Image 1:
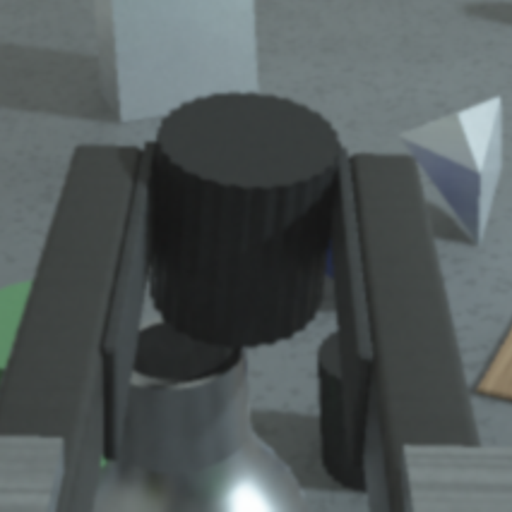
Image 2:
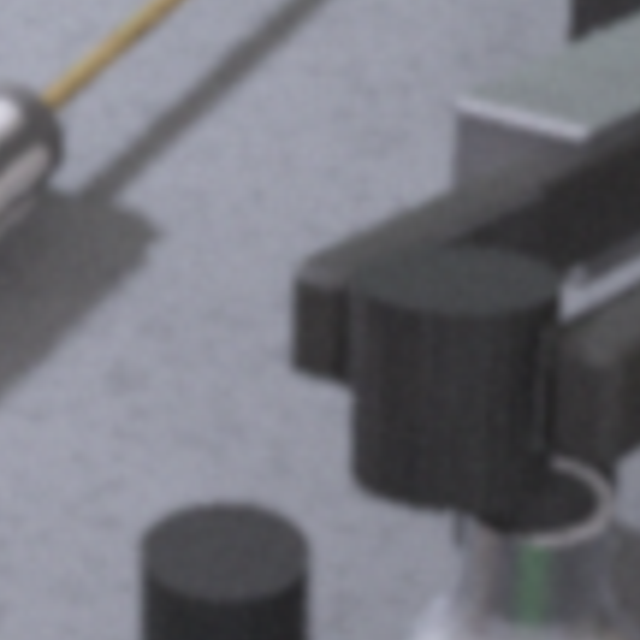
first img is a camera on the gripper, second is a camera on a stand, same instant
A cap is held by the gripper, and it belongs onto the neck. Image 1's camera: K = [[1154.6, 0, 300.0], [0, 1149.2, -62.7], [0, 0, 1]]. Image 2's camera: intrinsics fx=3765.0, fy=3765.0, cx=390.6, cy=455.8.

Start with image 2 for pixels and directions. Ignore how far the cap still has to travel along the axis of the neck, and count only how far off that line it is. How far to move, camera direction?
2.1 mm away from the camera.

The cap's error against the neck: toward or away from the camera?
Toward

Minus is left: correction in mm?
8.9 mm

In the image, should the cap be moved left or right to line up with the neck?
Right

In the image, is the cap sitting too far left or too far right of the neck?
Left

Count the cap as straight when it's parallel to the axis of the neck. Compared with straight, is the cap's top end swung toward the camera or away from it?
The top end is swung away from the camera.

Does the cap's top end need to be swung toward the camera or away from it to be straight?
The top end needs to be swung toward the camera.
